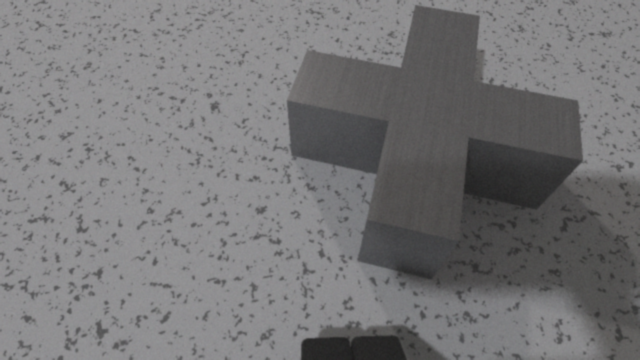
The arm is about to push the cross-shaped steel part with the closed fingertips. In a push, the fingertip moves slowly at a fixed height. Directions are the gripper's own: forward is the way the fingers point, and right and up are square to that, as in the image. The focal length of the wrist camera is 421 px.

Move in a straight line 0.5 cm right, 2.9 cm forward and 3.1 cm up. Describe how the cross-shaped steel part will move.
It slides, and turns clockwise by about 5° (seen from above).
